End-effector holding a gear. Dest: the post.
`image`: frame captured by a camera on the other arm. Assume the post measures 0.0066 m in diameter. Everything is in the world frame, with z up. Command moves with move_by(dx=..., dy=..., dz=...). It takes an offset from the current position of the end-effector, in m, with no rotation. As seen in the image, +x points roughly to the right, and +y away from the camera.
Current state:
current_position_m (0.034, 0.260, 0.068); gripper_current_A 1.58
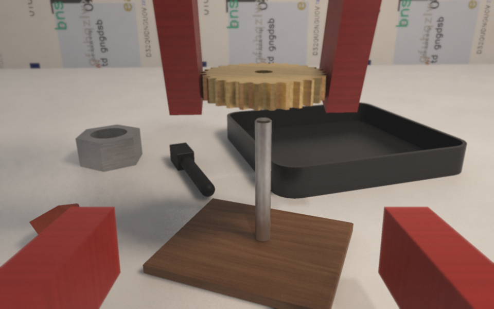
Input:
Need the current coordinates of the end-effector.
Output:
(0.034, 0.260, 0.068)
